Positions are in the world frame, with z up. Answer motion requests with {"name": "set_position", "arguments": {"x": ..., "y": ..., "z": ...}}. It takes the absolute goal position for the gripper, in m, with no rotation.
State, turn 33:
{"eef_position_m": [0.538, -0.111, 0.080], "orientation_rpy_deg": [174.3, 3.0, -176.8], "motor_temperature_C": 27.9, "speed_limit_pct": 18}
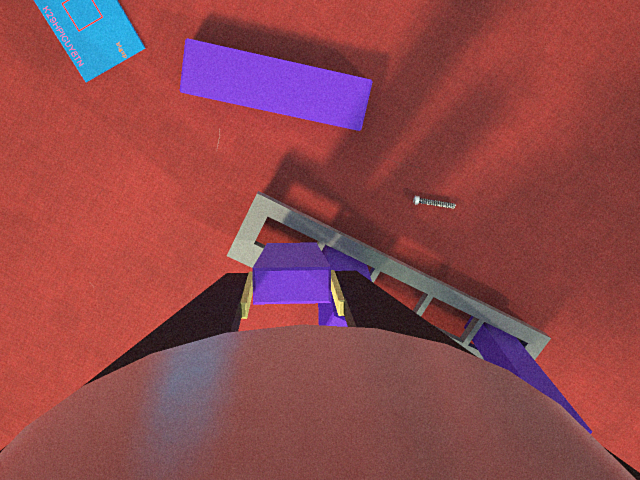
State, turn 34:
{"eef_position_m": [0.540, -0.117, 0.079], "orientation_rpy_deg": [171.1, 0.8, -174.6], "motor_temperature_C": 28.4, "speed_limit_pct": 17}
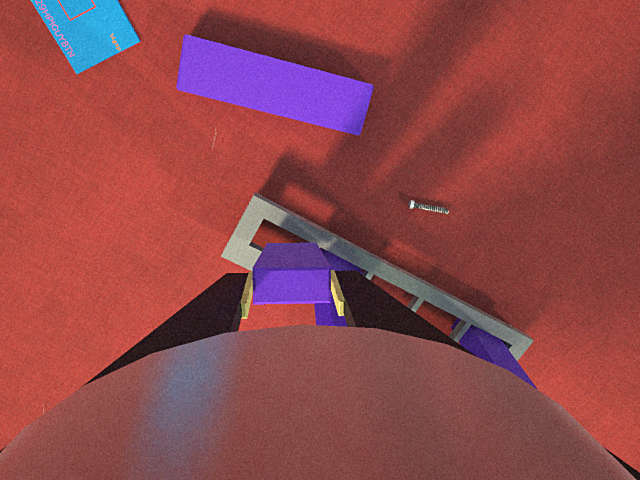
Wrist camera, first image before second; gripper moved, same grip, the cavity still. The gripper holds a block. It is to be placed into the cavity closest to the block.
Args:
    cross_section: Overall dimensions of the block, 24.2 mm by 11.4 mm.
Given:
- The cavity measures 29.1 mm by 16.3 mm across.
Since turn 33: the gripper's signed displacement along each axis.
[0.002, -0.006, -0.001]
